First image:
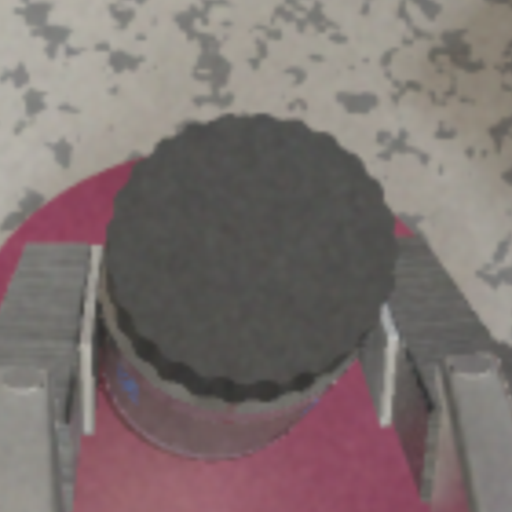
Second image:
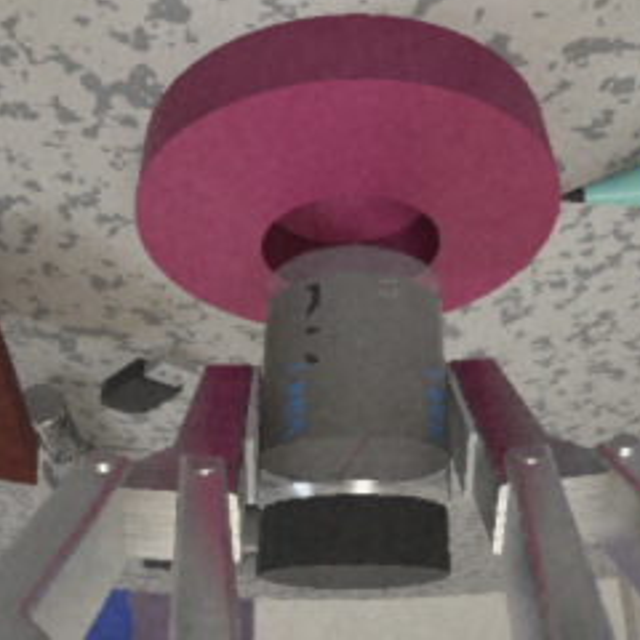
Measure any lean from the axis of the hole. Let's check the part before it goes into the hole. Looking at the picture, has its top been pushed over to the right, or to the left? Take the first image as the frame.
Right
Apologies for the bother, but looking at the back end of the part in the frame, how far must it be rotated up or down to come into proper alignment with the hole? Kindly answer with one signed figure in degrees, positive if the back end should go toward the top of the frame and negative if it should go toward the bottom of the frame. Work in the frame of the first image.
-3°
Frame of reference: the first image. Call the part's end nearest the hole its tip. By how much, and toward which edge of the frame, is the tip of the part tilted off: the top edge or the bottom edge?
3° toward the bottom edge
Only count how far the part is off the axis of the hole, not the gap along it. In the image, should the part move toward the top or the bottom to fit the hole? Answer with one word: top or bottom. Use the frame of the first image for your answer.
top
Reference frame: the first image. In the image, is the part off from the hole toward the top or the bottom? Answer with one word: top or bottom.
bottom
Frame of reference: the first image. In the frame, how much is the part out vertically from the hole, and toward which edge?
2.3 mm, toward the bottom edge
